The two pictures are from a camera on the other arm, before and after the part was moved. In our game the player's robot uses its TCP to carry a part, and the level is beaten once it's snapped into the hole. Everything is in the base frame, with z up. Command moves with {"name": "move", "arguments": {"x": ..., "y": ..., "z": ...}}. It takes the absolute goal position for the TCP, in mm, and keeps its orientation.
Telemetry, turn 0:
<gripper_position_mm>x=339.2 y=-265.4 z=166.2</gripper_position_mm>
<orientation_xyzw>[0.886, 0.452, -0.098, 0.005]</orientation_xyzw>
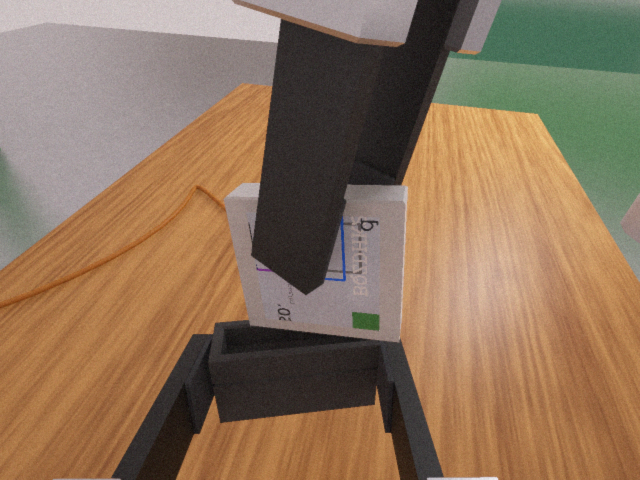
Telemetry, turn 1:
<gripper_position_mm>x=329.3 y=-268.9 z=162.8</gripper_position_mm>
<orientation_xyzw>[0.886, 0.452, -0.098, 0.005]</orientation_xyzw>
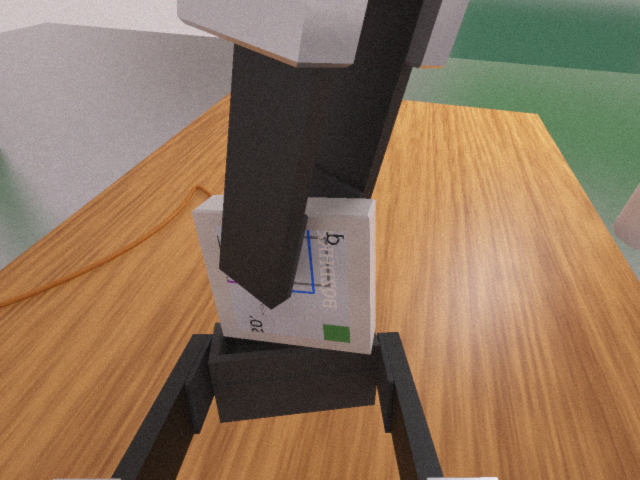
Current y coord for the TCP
-268.9 mm
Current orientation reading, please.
[0.886, 0.452, -0.098, 0.005]
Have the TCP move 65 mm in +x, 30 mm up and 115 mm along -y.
{"name": "move", "arguments": {"x": 394.3, "y": -383.9, "z": 192.8}}
